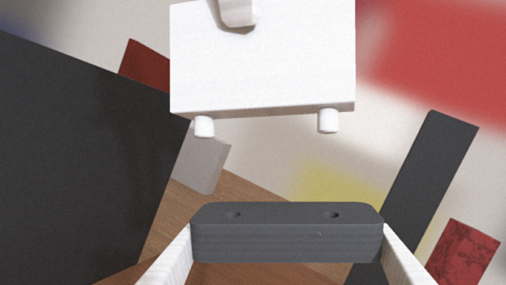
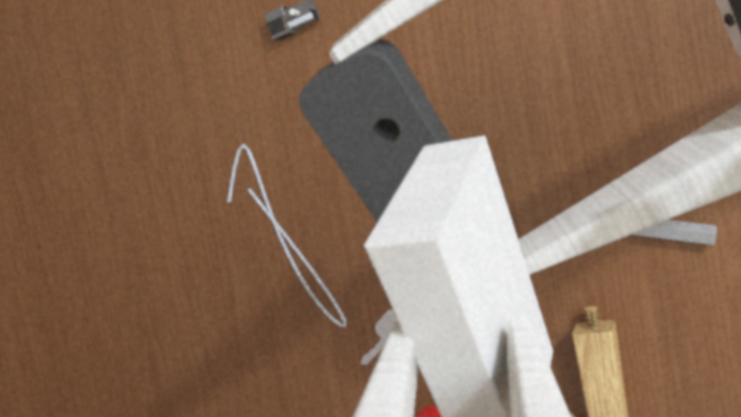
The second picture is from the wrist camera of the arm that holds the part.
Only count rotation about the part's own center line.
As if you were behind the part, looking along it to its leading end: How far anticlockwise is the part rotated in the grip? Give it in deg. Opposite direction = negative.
17
